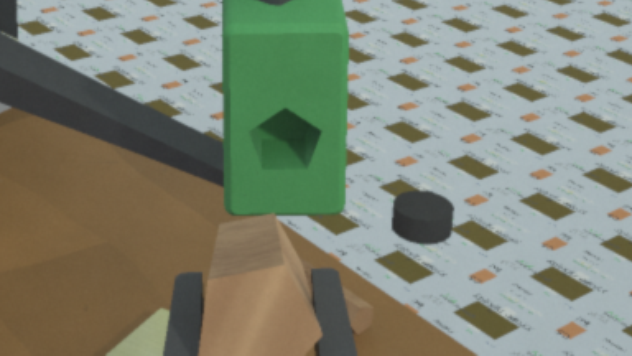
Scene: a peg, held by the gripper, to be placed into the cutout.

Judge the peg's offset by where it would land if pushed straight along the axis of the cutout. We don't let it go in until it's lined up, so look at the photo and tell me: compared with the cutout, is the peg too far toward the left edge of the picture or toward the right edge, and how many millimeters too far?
Toward the left edge, 6.0 mm

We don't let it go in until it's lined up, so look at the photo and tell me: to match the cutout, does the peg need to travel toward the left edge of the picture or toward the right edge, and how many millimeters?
Toward the right edge, 6.0 mm

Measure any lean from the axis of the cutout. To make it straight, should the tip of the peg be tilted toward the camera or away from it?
The tip should be tilted 26° toward the camera.

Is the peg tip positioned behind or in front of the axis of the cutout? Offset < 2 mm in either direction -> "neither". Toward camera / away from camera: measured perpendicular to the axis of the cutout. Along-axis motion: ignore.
in front

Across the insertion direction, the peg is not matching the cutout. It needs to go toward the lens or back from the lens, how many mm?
Back from the lens, 8.8 mm.

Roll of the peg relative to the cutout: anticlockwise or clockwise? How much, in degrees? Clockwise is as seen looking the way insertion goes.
clockwise, 26°

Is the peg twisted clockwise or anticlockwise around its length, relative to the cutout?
clockwise

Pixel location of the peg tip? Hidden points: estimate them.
[254, 257]

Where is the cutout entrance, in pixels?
[285, 141]

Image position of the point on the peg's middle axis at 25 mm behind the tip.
[255, 285]

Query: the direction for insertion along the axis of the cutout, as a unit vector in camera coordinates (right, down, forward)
[0.00, -0.34, 0.94]

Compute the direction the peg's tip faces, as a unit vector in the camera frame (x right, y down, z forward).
[0.01, 0.11, 0.99]

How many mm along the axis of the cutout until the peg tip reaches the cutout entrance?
48.7 mm

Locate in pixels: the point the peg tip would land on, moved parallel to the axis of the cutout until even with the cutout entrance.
[249, 100]
